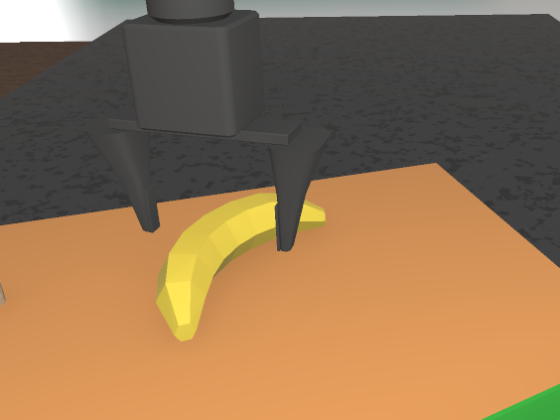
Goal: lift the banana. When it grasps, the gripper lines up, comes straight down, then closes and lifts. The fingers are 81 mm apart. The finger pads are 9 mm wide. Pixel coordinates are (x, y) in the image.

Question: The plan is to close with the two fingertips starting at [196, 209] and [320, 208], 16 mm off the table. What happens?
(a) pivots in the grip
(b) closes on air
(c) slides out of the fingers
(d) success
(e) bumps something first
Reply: c
